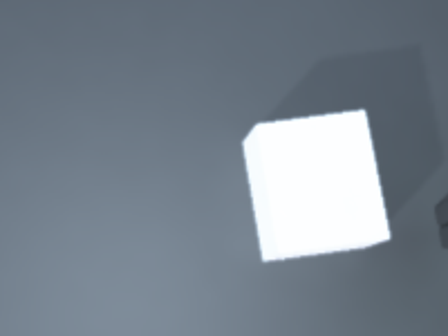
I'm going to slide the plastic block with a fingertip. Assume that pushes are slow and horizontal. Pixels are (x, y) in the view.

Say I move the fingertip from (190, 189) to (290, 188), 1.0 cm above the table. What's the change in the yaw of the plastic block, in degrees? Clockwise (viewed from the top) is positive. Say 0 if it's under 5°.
0
